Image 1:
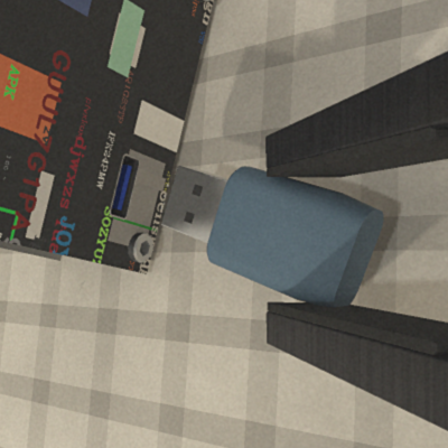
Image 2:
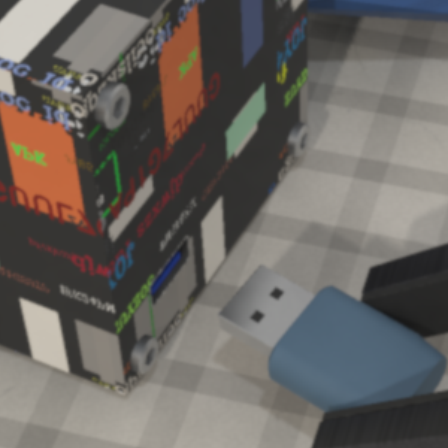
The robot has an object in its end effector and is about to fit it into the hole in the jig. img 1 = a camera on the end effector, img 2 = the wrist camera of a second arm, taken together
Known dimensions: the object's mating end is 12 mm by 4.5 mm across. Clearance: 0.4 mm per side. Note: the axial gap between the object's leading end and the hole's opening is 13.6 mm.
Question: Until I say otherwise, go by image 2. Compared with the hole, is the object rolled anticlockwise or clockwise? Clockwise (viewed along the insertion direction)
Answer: anticlockwise
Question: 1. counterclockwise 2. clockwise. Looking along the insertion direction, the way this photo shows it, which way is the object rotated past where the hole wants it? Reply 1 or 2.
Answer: 1
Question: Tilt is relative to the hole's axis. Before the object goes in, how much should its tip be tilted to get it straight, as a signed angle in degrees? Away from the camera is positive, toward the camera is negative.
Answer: -4°
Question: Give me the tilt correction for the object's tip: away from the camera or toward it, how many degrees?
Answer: Toward the camera, 4°
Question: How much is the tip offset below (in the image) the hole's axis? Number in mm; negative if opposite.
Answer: -0.2
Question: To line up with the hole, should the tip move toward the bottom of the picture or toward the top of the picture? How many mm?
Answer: 0.2 mm down
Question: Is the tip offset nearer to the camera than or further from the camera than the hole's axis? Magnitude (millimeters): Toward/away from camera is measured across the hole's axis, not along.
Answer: 1.1 mm nearer
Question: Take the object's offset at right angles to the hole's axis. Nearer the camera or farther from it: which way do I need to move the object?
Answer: Farther from it.
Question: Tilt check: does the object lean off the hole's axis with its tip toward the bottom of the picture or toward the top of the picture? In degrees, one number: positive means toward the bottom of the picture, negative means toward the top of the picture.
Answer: -9
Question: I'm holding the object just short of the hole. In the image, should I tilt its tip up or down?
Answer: Down
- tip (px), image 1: (175, 195)
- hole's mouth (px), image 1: (124, 187)
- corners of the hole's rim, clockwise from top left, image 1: (124, 154), (139, 160), (125, 218), (109, 214)
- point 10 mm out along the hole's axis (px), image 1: (163, 192)
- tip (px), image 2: (240, 296)
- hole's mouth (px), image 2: (169, 271)
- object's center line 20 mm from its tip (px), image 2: (339, 354)
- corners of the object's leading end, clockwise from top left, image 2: (261, 263), (263, 278), (220, 329), (216, 314)
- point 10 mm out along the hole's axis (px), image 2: (222, 290)
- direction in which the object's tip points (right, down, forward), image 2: [-0.81, -0.49, 0.32]
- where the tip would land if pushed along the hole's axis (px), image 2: (168, 269)
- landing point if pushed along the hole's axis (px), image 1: (121, 188)
